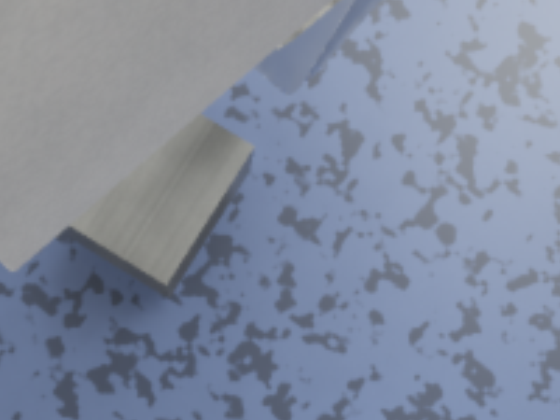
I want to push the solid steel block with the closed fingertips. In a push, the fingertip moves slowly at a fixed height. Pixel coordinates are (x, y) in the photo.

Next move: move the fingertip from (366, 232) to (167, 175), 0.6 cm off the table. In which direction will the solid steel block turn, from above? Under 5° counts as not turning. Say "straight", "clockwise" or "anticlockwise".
anticlockwise
